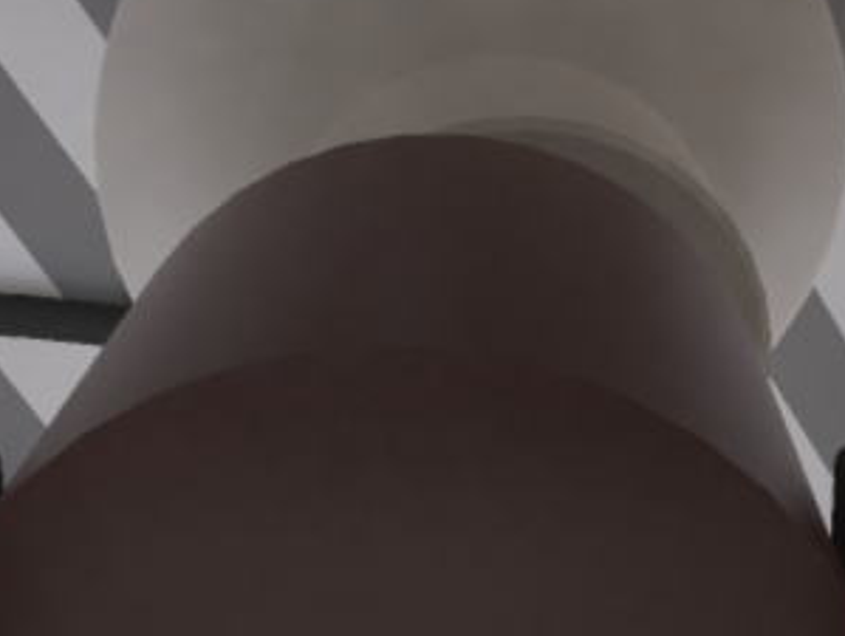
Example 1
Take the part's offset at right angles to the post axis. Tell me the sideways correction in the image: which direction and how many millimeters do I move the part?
Right, 5.9 mm
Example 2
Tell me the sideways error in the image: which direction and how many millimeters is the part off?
Left, 5.9 mm
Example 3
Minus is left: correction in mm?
5.9 mm
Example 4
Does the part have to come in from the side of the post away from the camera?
No
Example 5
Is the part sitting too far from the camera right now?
No
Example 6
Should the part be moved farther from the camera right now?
Yes
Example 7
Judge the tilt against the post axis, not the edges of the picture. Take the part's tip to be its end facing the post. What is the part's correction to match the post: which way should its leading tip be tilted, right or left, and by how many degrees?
Left, 5 degrees
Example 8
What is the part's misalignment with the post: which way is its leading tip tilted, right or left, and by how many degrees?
Right, 5 degrees
